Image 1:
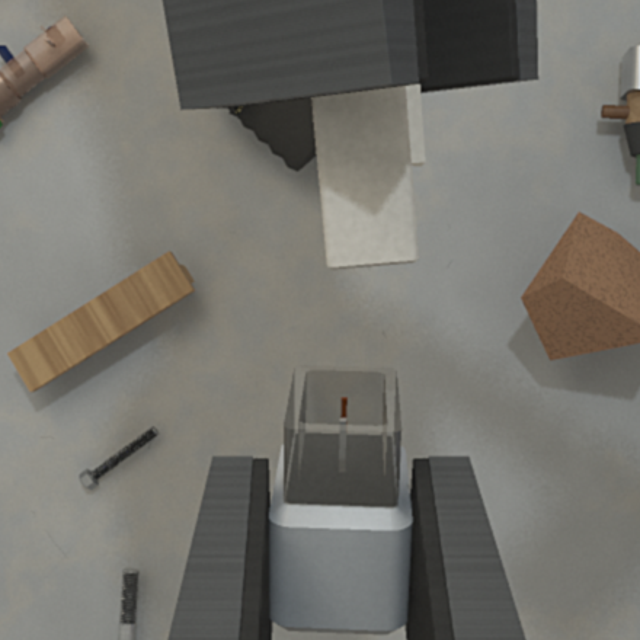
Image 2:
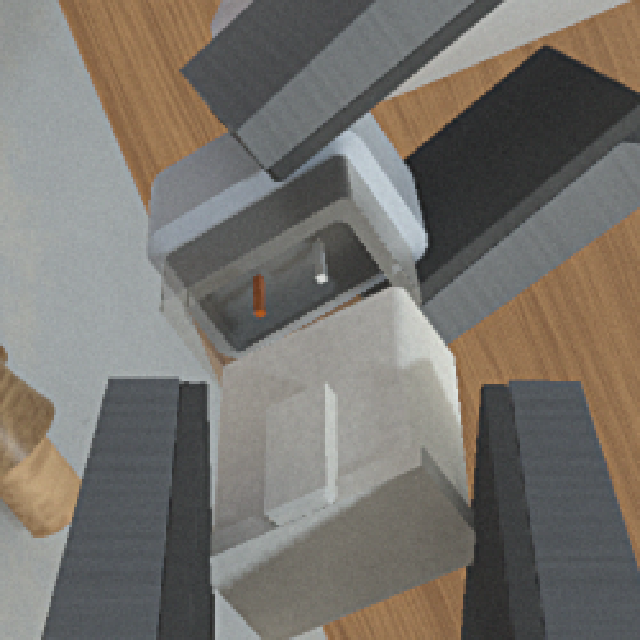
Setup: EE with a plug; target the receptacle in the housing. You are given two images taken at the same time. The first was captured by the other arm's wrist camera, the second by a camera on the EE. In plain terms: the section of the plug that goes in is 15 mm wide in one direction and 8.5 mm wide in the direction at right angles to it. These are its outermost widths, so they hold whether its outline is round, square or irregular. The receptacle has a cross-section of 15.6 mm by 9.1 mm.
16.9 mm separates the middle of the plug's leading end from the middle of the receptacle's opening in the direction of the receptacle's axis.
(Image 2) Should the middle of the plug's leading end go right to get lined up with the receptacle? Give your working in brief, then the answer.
Leading end at (337, 362), receptacle at (291, 305)
Gap along the axis ≈ 16.9 mm
Pushed straight in, it lands at (325, 252)
Its miss has a component of 38.6 px right
Scale that way ≈ 12.34 px/mm
Offset = 38.6 / 12.34 = 3.1 mm
So: no

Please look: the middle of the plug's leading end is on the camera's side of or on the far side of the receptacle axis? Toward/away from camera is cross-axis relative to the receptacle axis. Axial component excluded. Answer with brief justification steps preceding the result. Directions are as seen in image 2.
Image 2: leading end at (337, 362), receptacle at (291, 305)
Image 1: leading end at (373, 256), receptacle at (344, 395)
Let g be the gap along the axis, d the offset away from image 2's camera, and s the offset to the right in image 2
s ≈ 3.1 mm
In image 2 it looks 4.4 mm out along the axis: 0.49 g + 0.87 d - 0.02 s = 4.4
In image 1 it looks 13.8 mm out along the axis: 0.93 g + 0.18 d - 0.33 s = 13.8
Solving: g = 16.8 mm, d = -4.3 mm
So: camera's side

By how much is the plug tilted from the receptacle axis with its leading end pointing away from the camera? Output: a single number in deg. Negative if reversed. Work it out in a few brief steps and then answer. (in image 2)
Leading end at (337, 362)
10 mm back along its center line: (340, 461)
If it were straight, that would be at (347, 441)
The difference has a component of 19.6 px away from the camera
At about 12.56 px/mm, that's 19.6 / 12.56 = 1.6 mm
Its rear end leans asin(1.6 / 10) = 9° that way, so its leading end points towards the camera
So: -9

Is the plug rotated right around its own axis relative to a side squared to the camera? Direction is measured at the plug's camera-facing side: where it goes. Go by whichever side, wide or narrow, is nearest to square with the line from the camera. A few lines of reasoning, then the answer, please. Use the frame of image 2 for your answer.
Across its leading end, its midline runs from (249, 403) to (429, 320)
Square to the camera, that would run from (233, 364) to (442, 361)
So it's rolled about 30° left
So: no

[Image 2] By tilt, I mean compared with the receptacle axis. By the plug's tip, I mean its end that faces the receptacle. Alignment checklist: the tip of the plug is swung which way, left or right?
right

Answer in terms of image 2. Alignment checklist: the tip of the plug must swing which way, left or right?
left

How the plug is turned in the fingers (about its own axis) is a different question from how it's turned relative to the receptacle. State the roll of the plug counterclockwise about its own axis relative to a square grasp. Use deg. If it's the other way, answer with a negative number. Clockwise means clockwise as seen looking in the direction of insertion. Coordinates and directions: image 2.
32
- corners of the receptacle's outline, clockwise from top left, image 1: (306, 369), (384, 371), (387, 426), (297, 423)
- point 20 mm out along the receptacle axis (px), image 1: (348, 215)
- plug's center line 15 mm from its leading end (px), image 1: (360, 102)
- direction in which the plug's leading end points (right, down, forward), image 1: [0.09, 0.98, 0.19]
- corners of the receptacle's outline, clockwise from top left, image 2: (180, 310), (343, 216), (402, 299), (241, 390)
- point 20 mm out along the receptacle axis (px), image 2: (301, 444)
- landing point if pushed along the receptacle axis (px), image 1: (368, 414)

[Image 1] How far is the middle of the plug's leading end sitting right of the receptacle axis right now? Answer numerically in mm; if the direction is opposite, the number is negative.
2.6

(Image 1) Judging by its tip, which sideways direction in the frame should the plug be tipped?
Left

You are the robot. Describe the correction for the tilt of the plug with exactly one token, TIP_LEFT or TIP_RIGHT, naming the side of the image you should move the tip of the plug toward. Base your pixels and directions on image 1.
TIP_LEFT
